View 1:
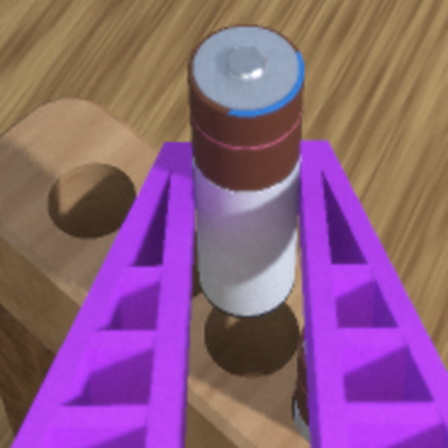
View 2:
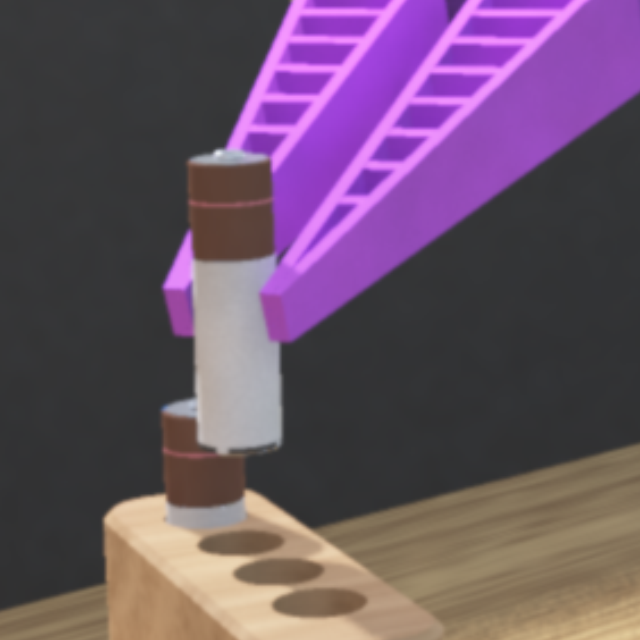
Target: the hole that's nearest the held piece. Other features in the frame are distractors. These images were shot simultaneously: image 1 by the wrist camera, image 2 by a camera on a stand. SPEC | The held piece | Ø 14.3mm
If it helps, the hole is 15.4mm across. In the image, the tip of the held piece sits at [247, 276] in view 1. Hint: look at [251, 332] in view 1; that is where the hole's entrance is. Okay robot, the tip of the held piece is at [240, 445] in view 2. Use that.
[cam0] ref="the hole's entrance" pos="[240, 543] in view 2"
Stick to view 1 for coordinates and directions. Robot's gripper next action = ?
Shift the held piece 0.7 mm right. Then slide it straight in.
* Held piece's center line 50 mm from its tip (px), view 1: [245, 66]
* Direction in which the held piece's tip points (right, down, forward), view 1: [-0.01, 0.66, 0.75]
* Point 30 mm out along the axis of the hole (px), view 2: [234, 373]
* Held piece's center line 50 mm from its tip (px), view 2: [229, 158]
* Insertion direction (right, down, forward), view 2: [0.03, 0.99, 0.12]
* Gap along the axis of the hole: 17.4 mm
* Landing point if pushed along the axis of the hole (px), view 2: [244, 543]
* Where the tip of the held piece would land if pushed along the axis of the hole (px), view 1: [247, 332]
